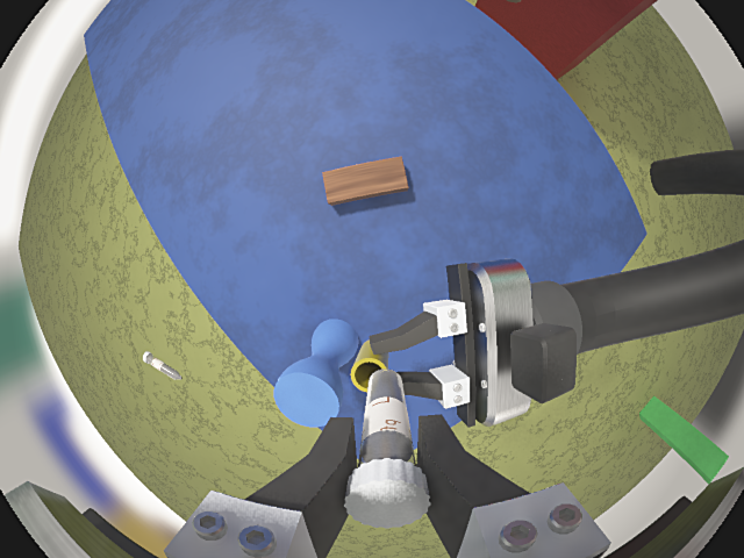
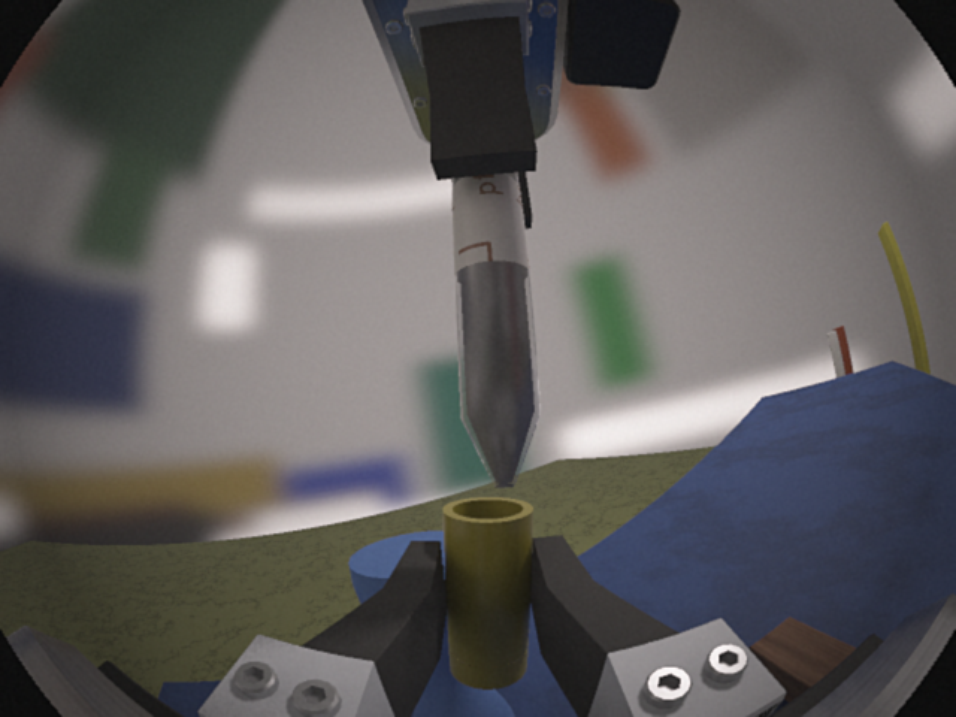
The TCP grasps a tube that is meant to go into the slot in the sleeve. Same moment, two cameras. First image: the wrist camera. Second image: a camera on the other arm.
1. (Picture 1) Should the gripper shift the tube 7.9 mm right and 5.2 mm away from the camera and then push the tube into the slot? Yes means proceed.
No. That move goes the wrong way. Move the tube 7.9 mm left and 5.2 mm away from the camera. Then guide it straight in.
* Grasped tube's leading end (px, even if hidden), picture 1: (385, 373)
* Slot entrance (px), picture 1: (369, 375)
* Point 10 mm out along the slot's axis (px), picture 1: (367, 382)
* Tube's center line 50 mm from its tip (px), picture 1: (386, 428)
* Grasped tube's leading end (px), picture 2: (504, 485)
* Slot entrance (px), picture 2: (487, 508)
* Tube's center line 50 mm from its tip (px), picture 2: (489, 237)
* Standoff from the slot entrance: 7.1 mm
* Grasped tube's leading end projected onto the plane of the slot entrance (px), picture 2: (504, 520)
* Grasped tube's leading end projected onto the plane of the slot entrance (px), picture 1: (385, 368)

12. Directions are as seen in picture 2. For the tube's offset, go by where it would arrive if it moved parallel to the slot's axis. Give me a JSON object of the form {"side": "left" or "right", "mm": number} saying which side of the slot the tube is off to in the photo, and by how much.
{"side": "right", "mm": 3.4}

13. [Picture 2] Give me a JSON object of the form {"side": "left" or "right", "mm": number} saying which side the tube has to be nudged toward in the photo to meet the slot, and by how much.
{"side": "left", "mm": 3.4}
